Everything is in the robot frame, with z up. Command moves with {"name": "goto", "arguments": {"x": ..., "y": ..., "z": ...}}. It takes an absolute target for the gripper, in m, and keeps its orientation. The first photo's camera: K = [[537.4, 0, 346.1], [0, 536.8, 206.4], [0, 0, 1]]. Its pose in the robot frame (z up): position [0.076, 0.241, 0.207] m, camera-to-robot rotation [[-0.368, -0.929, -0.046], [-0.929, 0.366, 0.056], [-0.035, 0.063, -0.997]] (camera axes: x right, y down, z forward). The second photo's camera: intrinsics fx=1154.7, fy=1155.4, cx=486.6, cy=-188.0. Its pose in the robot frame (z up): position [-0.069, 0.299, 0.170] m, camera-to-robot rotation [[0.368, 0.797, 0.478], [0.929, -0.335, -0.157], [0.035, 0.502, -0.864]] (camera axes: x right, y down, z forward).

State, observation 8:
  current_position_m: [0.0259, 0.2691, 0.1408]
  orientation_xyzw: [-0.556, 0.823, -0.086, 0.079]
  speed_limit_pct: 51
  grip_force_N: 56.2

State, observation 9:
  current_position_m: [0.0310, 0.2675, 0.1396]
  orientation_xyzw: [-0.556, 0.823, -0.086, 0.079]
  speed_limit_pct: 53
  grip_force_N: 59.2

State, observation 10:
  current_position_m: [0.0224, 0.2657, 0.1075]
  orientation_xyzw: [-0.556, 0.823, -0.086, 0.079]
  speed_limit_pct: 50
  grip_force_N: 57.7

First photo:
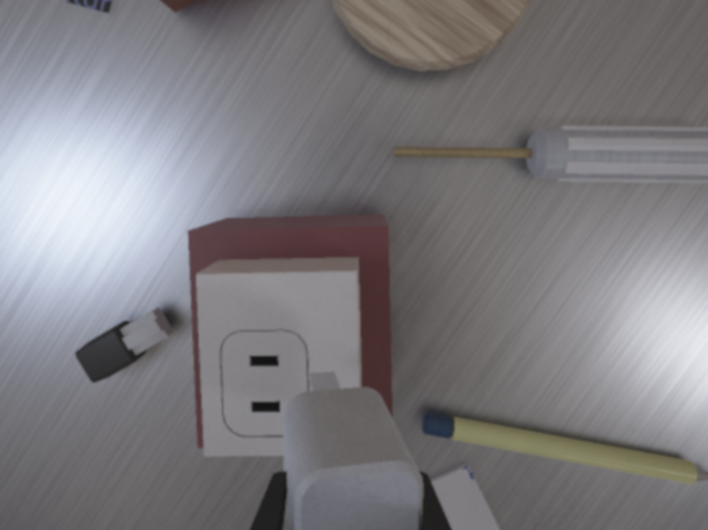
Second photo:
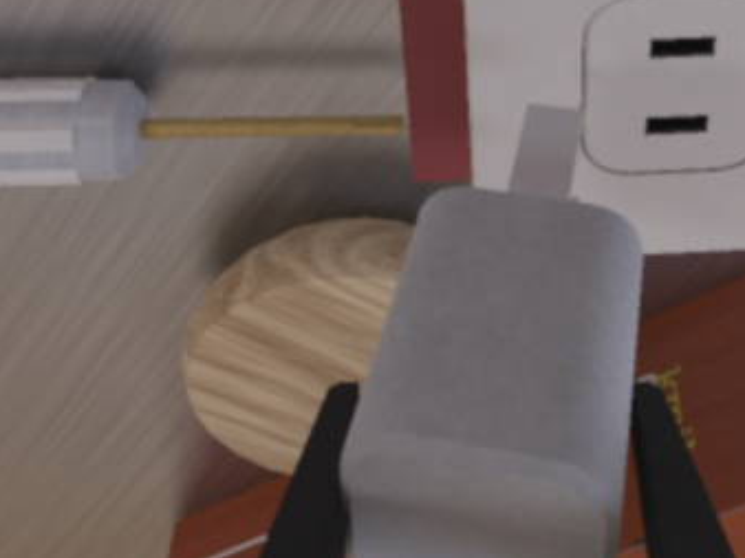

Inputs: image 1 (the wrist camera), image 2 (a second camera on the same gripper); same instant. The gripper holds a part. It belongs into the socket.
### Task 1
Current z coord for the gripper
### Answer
0.1075
